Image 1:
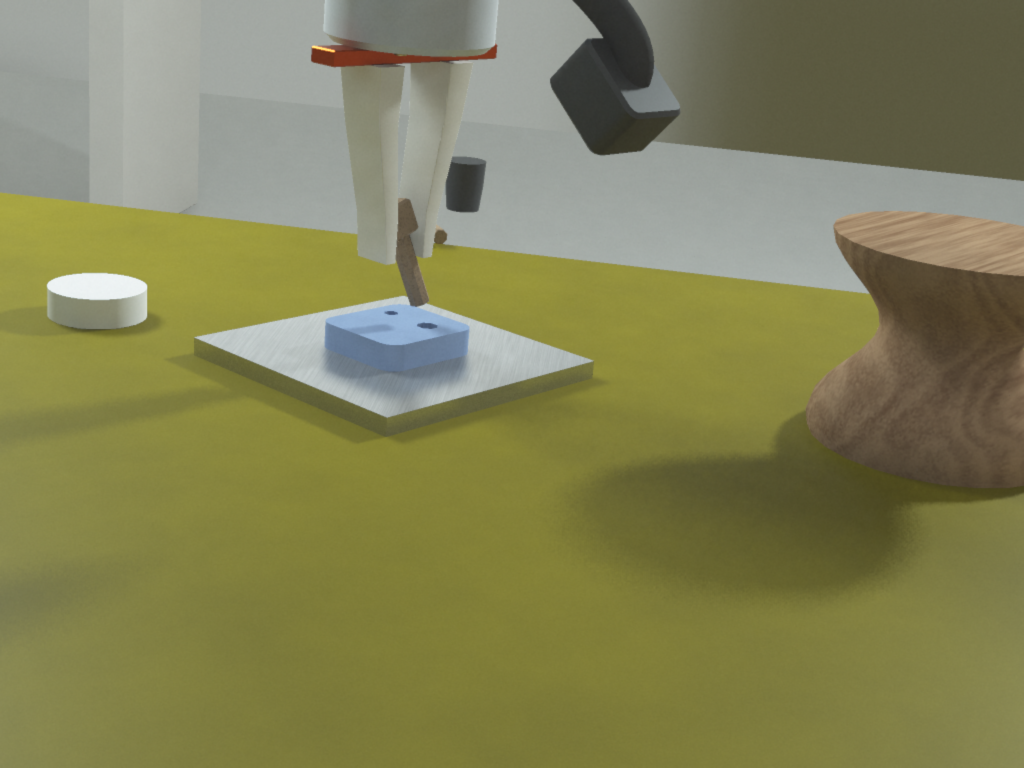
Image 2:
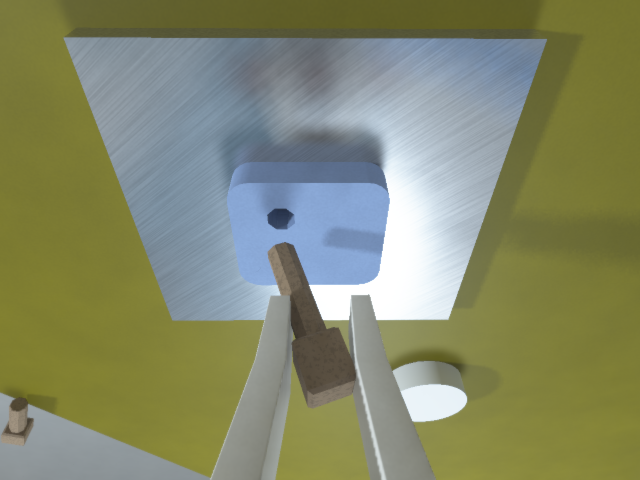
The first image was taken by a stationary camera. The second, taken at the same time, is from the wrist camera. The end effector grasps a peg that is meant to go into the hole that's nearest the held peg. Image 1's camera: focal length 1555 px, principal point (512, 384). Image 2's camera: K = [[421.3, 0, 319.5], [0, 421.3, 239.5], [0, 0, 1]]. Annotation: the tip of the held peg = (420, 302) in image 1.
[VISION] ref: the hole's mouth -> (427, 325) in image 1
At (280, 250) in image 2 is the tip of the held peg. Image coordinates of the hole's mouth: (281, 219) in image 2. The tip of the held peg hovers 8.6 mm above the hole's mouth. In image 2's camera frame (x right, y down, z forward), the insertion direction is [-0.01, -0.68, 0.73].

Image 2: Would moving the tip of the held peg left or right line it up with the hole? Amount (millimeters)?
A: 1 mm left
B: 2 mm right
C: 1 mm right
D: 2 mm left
A

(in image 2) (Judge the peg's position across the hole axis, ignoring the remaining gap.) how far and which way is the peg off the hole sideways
1 mm right

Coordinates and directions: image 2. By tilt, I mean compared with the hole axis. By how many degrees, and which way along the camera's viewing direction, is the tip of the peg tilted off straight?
7° toward the camera

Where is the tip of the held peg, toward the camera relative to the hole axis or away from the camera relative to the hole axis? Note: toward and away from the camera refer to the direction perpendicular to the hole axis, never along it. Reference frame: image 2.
Away

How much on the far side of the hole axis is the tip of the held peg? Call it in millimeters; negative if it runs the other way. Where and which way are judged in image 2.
5

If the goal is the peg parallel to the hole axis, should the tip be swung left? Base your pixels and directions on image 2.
No

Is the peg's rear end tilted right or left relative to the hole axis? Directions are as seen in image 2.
Right
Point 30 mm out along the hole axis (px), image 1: (432, 254)
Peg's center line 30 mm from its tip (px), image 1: (399, 235)
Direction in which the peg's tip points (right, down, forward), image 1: [0.25, 0.86, 0.44]
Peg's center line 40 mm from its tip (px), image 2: (327, 377)
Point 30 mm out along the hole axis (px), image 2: (274, 296)
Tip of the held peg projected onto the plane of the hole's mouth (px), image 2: (282, 231)
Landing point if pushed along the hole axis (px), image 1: (418, 322)

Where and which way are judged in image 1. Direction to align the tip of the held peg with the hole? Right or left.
Right

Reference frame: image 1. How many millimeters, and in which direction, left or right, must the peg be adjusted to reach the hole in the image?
4 mm, right
